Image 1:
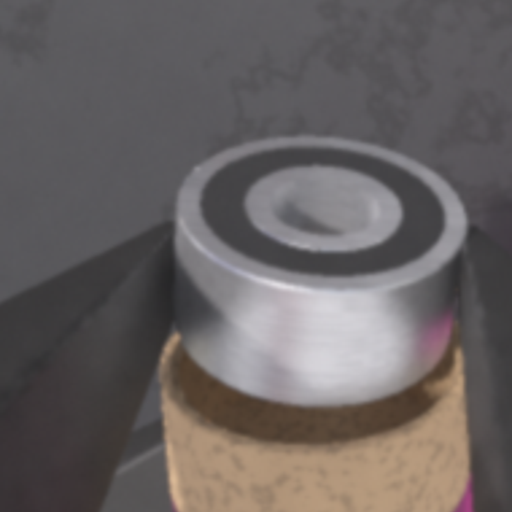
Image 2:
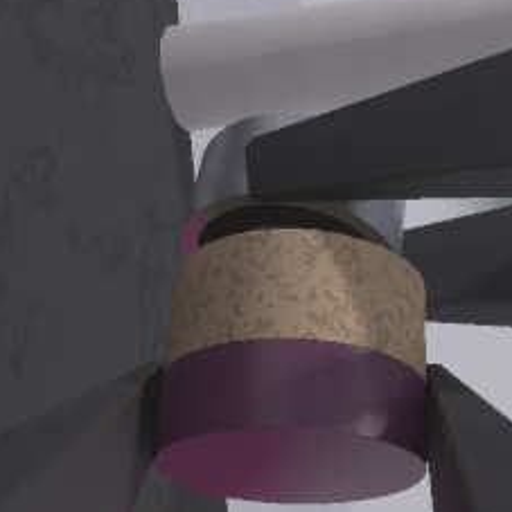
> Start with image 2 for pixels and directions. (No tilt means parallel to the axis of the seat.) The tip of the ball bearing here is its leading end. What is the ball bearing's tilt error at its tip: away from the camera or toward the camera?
The tip is off by 6° toward the camera.

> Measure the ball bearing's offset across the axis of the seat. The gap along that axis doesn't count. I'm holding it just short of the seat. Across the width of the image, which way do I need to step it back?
To the right.

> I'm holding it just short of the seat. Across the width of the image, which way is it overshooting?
To the left.

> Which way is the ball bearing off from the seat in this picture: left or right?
left

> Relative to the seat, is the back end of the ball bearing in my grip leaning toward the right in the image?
Yes
